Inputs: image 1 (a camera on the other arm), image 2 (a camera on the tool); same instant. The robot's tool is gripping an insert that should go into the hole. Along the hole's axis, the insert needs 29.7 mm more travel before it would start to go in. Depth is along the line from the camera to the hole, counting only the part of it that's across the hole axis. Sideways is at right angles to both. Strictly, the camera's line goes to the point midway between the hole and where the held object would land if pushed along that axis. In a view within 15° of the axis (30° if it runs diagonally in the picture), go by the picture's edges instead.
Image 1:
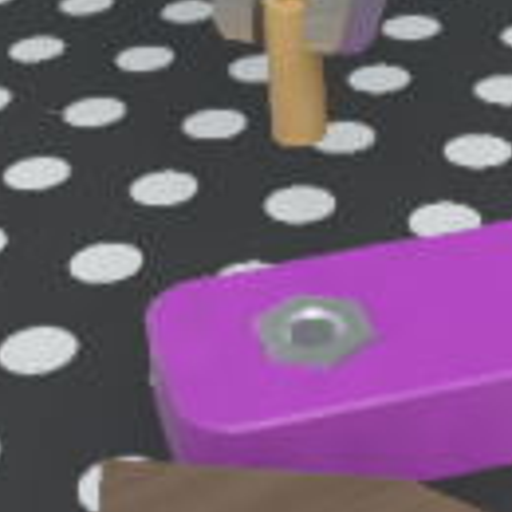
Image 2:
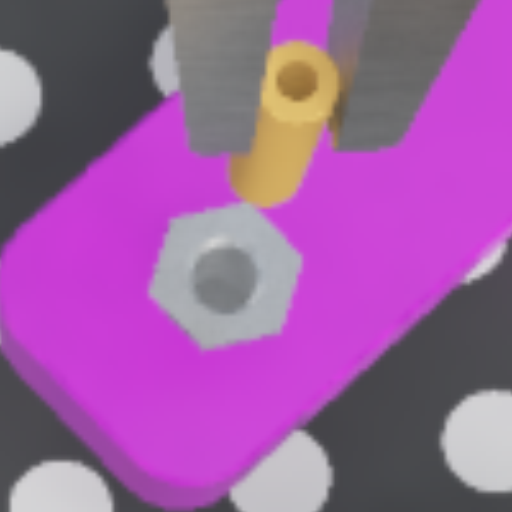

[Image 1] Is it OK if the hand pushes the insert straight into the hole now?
Yes. It's lined up and straight, so slide it straight in.
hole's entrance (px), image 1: [312, 327]
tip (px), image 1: [299, 133]
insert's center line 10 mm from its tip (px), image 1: [295, 62]
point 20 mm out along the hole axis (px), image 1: [304, 199]
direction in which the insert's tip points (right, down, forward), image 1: [0.09, 0.90, 0.42]
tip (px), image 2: [264, 170]
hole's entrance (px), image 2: [226, 274]
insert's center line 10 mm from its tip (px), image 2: [280, 126]
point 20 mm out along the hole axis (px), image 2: [250, 208]
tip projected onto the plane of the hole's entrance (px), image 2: [226, 274]
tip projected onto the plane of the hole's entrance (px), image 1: [312, 327]
